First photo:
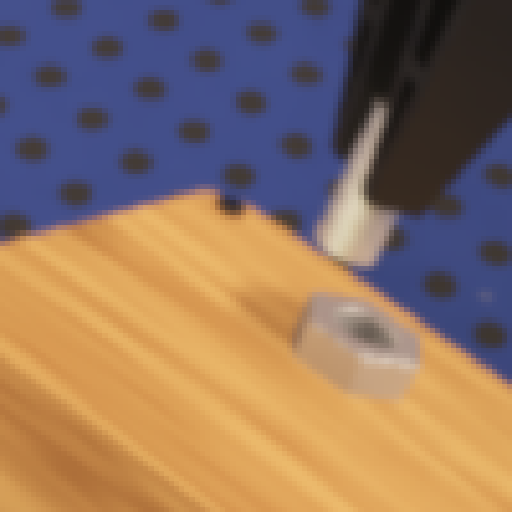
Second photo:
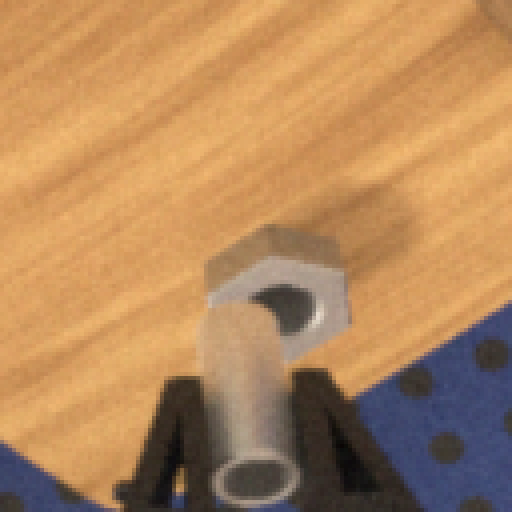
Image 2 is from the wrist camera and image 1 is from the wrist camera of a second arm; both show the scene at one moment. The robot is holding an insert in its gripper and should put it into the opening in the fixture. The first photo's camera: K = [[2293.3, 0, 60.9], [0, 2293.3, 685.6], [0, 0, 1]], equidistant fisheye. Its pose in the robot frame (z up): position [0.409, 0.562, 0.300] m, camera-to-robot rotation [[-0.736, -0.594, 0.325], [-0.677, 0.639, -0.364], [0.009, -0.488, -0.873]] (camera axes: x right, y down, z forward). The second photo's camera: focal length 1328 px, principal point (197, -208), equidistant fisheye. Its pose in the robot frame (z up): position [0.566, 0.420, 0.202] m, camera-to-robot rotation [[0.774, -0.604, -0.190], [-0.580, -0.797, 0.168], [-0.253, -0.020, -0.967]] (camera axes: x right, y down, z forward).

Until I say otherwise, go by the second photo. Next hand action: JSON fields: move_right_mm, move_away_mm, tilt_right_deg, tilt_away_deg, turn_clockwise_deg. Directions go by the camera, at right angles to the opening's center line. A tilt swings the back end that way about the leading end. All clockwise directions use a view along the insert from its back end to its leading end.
{"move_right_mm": 5.1, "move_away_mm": 13.0, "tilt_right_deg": 0, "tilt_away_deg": 0, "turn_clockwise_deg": 0}
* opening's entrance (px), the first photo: (365, 326)
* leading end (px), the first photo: (345, 247)
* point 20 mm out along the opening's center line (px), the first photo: (426, 204)
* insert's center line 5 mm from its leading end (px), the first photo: (360, 214)
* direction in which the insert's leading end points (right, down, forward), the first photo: [-0.34, 0.74, 0.58]
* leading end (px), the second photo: (236, 330)
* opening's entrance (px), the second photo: (281, 314)
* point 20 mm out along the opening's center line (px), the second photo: (303, 441)
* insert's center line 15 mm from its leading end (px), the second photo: (250, 438)
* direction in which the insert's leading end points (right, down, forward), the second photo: [-0.07, -0.38, 0.92]
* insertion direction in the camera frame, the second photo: [-0.07, -0.38, 0.92]
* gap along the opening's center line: 14.1 mm
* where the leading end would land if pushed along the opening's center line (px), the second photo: (224, 241)
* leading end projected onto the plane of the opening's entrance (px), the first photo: (301, 335)
